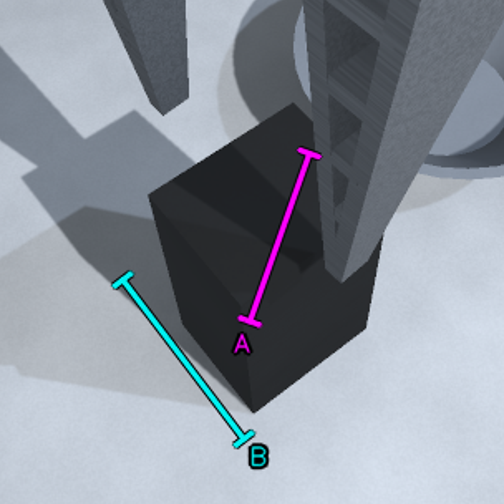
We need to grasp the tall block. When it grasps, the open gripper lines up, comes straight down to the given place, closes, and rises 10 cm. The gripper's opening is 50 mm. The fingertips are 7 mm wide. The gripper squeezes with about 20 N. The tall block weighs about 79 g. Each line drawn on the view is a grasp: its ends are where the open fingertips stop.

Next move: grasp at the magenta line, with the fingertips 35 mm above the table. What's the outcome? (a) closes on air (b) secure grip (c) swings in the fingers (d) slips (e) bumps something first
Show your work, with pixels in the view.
Open fingertips: (249, 321) and (309, 153)
Way in: a finger hits the tall block at (219, 269).
Answer: e
